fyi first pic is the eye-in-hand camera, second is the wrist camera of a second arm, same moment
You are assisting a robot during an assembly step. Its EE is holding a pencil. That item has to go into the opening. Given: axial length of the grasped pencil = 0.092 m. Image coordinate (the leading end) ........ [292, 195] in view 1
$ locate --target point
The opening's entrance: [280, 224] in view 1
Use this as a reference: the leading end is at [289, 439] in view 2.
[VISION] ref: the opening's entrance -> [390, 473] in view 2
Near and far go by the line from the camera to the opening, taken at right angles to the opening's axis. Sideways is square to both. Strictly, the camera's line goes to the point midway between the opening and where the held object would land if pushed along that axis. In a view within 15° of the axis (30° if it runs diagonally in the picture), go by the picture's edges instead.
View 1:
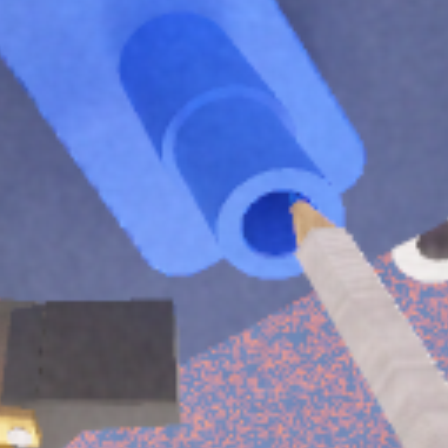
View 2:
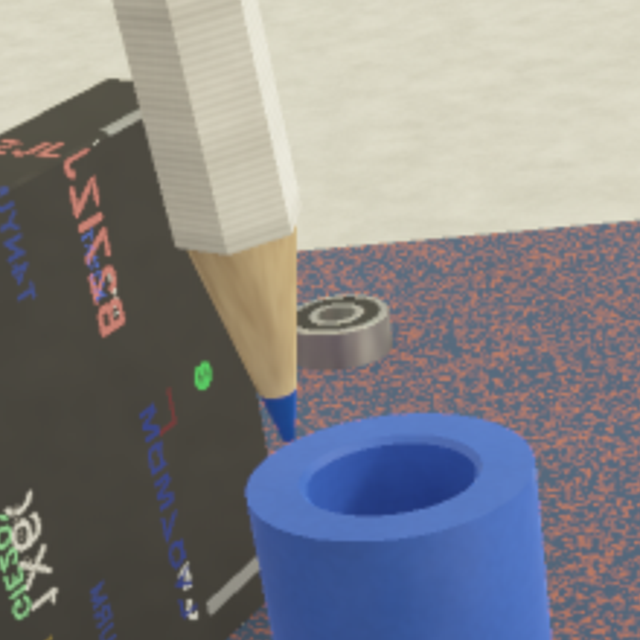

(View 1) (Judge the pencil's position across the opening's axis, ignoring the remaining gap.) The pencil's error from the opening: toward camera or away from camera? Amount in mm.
Toward camera, 5.5 mm.
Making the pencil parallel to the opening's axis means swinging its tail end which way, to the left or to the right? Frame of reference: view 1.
Right
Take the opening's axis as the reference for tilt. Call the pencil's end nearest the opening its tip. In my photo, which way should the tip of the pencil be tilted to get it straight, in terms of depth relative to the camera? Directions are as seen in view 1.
Toward the camera
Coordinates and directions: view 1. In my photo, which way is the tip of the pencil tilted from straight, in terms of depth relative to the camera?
Away from the camera
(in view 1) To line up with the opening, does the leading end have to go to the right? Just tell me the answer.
No
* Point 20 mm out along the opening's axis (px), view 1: [335, 308]
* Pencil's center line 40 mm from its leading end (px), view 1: [402, 375]
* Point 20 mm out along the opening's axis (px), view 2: [349, 178]
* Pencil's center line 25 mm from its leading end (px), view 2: [201, 67]
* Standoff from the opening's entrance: 2.5 mm
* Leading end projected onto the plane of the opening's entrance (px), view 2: [295, 473]
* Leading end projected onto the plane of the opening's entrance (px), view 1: [285, 186]
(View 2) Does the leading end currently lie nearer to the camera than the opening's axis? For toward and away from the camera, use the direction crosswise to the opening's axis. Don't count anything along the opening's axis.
No
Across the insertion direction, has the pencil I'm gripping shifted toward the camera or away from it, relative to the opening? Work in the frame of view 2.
It has shifted away from the camera.
